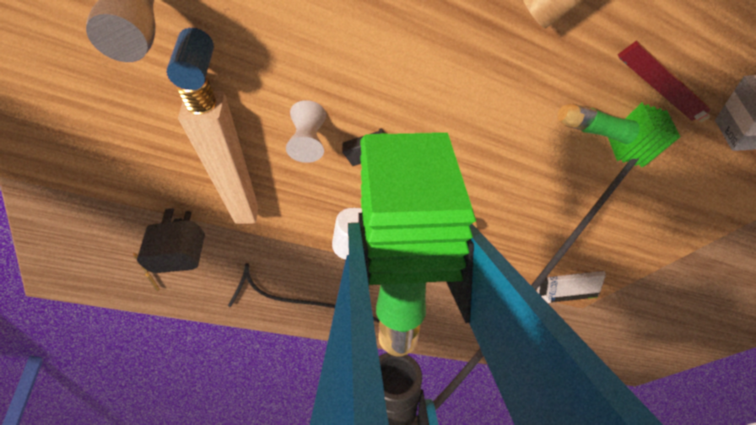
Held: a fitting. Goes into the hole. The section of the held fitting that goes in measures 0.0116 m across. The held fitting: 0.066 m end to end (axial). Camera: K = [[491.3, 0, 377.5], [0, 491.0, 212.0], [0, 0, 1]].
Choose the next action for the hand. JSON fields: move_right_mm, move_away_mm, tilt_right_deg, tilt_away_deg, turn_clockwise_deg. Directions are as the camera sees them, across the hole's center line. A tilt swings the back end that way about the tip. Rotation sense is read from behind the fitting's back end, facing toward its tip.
{"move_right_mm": 0.1, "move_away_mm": -0.2, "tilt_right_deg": 0, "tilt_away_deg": 0, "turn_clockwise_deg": 0}
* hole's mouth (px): [395, 374]
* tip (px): [398, 343]
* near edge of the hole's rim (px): [393, 392]
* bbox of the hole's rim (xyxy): [376, 357, 414, 392]
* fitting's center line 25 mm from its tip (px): [402, 291]
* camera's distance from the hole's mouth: 16.7 cm
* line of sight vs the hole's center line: 29°
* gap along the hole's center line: 17.9 mm
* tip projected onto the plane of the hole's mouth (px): [395, 374]
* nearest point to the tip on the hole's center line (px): [398, 344]
